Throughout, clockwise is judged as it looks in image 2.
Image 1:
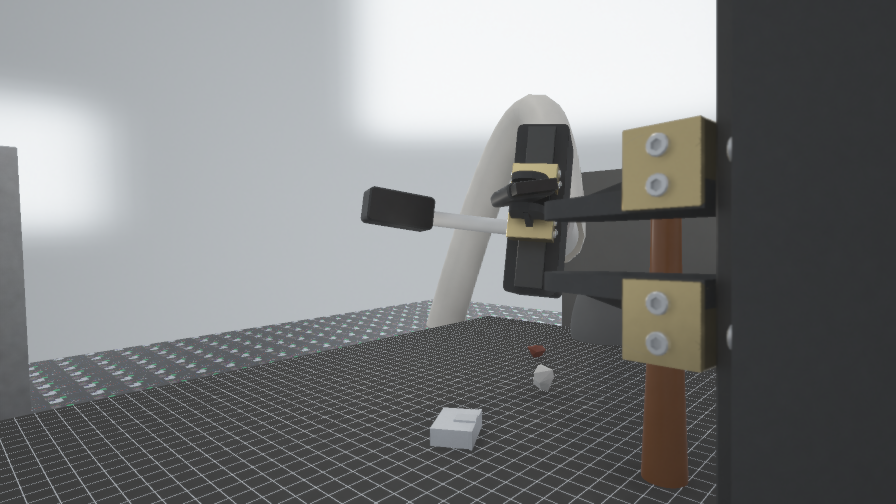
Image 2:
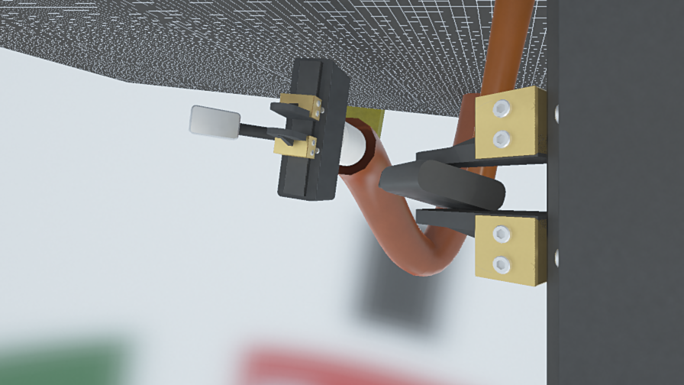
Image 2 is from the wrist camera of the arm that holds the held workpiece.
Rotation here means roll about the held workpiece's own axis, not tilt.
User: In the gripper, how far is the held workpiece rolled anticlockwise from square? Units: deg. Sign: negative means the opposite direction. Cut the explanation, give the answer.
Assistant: -16
